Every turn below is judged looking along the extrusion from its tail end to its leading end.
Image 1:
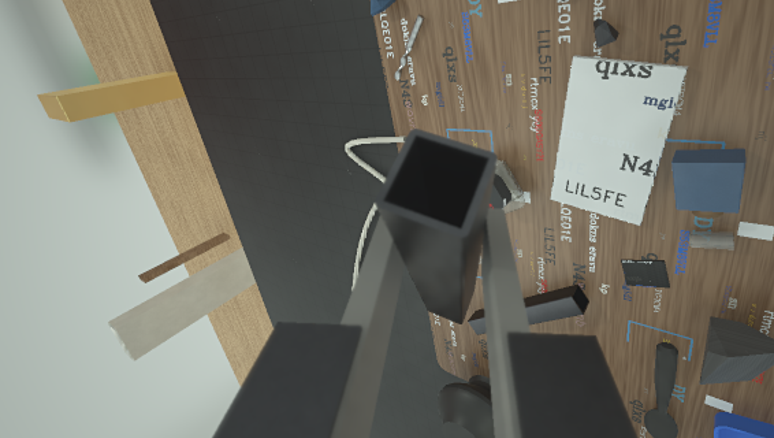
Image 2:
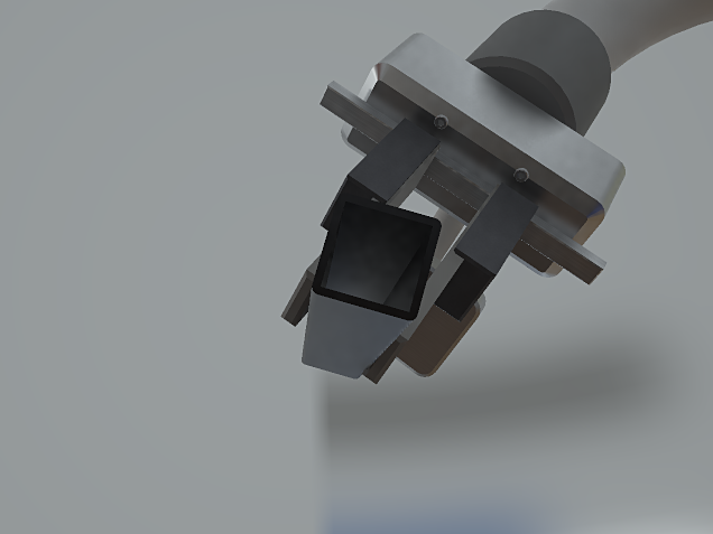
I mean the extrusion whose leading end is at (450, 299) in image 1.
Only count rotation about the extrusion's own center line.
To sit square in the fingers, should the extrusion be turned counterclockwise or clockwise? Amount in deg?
counterclockwise, 19.4°

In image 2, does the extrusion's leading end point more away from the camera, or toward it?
toward
